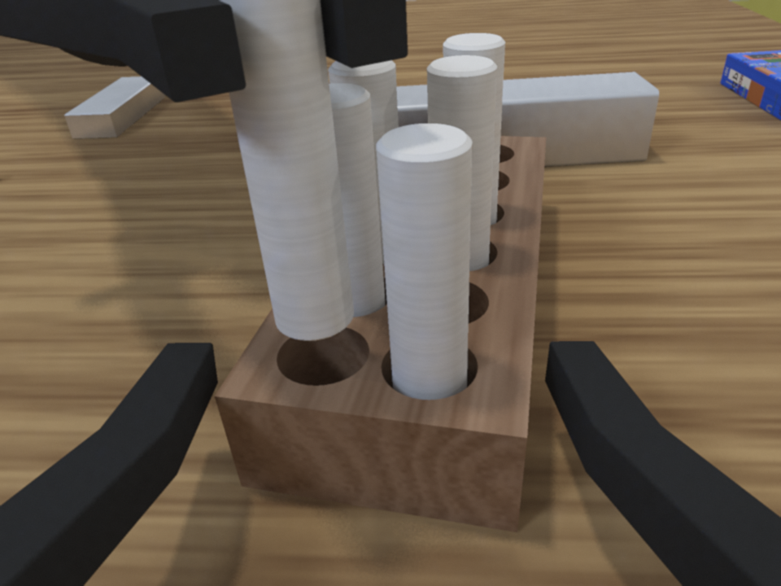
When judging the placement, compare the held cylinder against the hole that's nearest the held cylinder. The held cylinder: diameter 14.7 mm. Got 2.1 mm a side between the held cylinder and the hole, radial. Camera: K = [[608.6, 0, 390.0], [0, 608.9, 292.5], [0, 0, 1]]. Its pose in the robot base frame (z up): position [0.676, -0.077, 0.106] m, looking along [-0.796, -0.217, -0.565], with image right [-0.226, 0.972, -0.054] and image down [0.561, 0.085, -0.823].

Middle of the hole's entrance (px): [323, 353]
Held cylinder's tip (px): [315, 318]
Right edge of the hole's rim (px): [368, 346]
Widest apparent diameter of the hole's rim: 93 px
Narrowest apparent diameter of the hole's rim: 59 px
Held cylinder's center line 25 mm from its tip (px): [296, 197]
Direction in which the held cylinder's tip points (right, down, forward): [0.05, 0.82, 0.57]
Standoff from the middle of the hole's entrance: 11.3 mm
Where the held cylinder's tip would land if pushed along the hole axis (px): [322, 364]
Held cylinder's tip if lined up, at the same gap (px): [316, 308]
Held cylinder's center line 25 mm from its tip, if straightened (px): [296, 197]
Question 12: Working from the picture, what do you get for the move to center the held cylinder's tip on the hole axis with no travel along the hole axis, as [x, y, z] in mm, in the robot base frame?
[-3.2, -0.9, 0.0]
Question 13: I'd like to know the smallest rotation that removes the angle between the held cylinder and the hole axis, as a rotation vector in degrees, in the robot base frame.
[0, 0, 0]
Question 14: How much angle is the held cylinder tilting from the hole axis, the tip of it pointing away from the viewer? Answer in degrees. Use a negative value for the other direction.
0
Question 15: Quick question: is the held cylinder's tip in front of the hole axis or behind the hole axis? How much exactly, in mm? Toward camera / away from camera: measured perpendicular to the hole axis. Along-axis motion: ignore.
3.3 mm in front
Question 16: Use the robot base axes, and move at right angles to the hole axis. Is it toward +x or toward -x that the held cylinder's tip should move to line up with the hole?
-x
